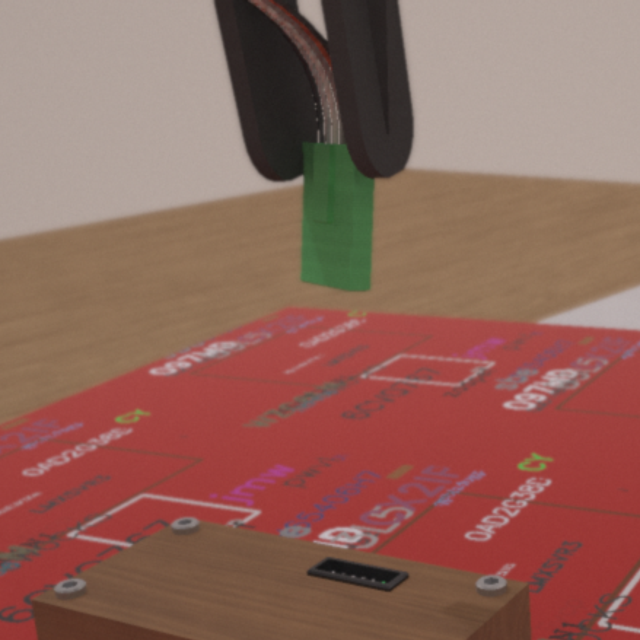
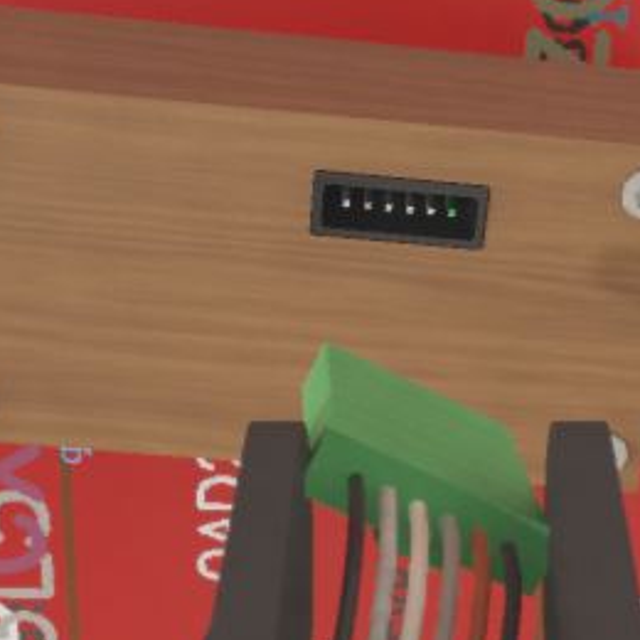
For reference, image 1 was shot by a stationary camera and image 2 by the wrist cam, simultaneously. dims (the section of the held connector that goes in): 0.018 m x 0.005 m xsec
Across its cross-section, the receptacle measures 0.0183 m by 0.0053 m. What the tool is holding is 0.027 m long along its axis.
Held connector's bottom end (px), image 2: (405, 408)
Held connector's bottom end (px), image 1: (334, 286)
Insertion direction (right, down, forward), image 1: [0.05, 0.96, 0.27]
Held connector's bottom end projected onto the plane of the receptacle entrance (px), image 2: (392, 194)
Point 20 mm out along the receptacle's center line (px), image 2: (403, 272)
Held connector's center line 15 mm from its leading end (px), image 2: (419, 461)

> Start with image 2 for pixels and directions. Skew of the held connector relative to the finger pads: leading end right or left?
Left

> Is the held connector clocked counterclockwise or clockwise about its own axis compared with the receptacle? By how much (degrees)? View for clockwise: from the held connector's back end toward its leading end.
21° clockwise

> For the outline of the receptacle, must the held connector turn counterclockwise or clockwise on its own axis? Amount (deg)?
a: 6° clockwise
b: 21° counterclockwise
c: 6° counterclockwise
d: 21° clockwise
b
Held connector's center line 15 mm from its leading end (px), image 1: (337, 209)
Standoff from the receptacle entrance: 59.5 mm

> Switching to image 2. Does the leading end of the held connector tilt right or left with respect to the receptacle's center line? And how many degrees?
3° left

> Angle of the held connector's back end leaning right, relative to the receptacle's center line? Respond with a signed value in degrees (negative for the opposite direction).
3

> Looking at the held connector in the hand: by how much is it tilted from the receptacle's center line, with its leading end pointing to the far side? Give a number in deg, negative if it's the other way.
8
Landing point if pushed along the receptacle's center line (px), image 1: (358, 565)
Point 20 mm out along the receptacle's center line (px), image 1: (349, 480)

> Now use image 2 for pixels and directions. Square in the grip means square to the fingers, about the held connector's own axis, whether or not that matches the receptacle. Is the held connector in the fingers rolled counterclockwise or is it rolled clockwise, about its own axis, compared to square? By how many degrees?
27° clockwise
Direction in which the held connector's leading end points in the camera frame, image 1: [-0.05, 0.99, 0.15]

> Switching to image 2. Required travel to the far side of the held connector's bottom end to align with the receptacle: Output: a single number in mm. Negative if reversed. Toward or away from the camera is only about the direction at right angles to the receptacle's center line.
2.3

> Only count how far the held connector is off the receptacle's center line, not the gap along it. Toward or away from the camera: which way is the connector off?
Toward the camera
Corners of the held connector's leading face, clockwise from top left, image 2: (325, 339), (508, 426), (482, 474), (300, 390)
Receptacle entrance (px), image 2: (399, 212)
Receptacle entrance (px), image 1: (357, 570)
